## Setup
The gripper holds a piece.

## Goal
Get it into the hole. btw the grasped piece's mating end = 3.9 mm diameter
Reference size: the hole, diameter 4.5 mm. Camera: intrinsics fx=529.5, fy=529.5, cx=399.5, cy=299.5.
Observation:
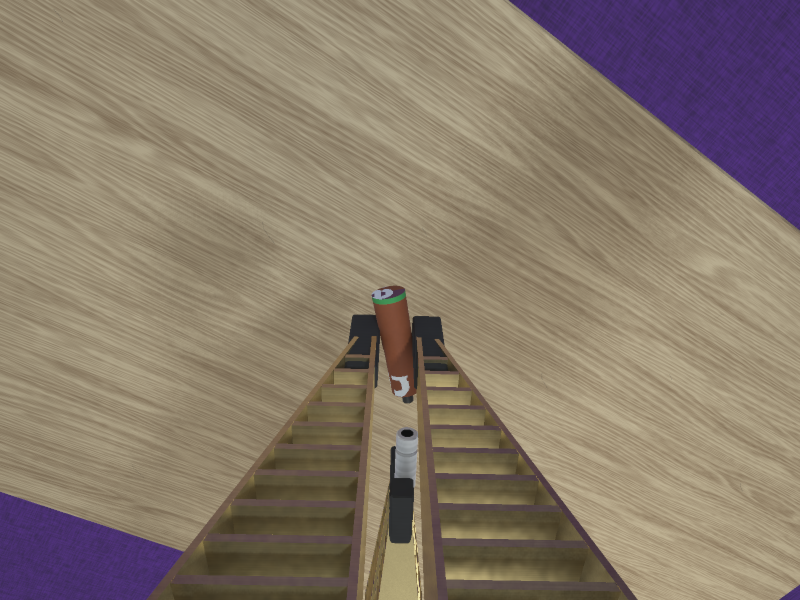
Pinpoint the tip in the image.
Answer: [408, 400]
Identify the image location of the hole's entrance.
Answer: [407, 433]
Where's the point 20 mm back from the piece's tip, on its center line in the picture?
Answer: [399, 350]
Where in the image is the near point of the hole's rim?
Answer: [407, 437]
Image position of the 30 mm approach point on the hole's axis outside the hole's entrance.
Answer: [410, 358]
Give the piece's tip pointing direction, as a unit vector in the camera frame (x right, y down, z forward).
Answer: [0.16, 0.91, 0.38]
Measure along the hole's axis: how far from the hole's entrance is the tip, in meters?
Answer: 0.0109 m
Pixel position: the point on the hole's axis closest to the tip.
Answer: [408, 407]
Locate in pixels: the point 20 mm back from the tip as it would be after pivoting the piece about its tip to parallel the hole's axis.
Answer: [410, 350]
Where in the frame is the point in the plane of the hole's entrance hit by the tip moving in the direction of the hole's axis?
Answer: [407, 426]
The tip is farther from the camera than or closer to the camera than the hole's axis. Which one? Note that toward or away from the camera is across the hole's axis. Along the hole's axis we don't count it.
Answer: Farther
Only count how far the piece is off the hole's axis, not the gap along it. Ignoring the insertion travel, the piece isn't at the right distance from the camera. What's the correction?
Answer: Bring it closer to the camera.
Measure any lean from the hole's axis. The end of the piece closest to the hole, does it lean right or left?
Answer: It leans right.
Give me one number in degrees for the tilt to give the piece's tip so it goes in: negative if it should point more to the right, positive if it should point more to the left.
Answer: +11.2°
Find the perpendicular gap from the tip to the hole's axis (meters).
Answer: 0.0039
